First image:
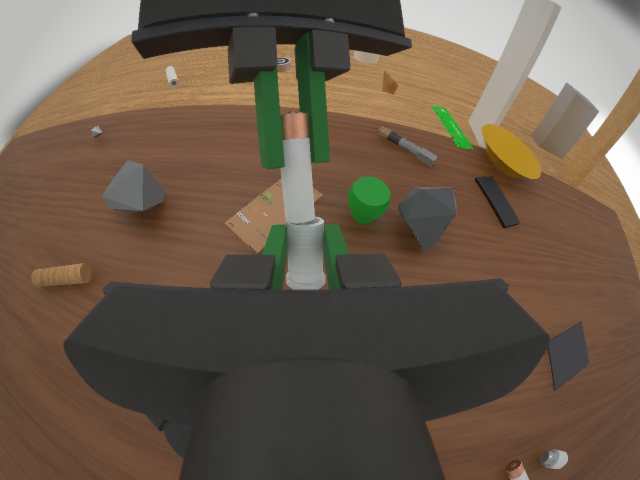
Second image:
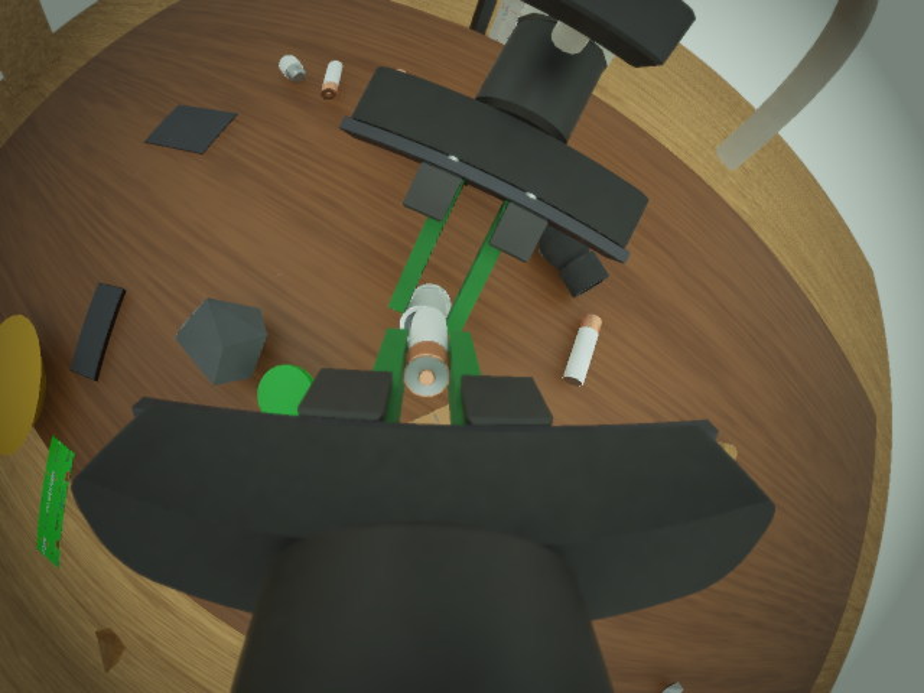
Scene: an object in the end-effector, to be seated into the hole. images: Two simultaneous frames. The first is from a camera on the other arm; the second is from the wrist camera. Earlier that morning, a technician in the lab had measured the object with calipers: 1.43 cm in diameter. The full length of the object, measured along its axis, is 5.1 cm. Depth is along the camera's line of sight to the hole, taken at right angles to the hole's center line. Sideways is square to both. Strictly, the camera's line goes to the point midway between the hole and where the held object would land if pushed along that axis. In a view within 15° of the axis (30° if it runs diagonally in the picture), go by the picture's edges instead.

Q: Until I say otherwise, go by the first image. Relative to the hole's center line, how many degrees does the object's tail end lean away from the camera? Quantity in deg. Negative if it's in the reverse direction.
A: -3
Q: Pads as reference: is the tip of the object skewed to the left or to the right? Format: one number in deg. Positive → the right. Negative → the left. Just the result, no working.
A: 0
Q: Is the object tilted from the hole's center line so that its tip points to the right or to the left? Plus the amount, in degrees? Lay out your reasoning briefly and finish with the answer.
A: Tip at (300, 219)
50 mm back along its center line: (291, 114)
If it were straight, that would be at (300, 114)
The difference has a component of 8.9 px to the left
At about 2.21 px/mm, that's 8.9 / 2.21 = 4.0 mm
Its tail end leans asin(4.0 / 50) = 5° that way, so its tip points to the right
So: Right, 5°
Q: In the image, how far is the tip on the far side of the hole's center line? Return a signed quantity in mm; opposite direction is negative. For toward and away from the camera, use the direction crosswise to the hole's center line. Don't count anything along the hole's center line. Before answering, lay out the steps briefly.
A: The first image: tip at (300, 219), hole at (305, 220)
The second image: tip at (429, 323), hole at (420, 327)
Let g be the gap along the axis, d the offset away from the first image's camera, and s the offset to the right in the first image
s ≈ -2.4 mm
In the first image it looks 0.6 mm out along the axis: 0.96 g + 0.27 d = 0.6
In the second image it looks -2.8 mm out along the axis: 0.36 g + 0.93 d - 0.04 s = -2.8
Solving: g = 1.7 mm, d = -3.8 mm
So: -3.8
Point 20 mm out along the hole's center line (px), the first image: (305, 180)
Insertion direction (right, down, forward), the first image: [-0.01, 0.94, 0.34]
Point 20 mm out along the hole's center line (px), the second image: (414, 345)
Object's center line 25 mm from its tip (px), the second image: (428, 345)
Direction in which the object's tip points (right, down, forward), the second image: [-0.07, -0.38, 0.92]
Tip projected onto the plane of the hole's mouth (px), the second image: (429, 321)
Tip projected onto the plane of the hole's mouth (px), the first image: (300, 222)
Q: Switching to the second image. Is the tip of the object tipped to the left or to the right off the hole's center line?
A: Left
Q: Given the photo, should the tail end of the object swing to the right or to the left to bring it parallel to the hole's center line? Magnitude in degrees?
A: Left, 5°
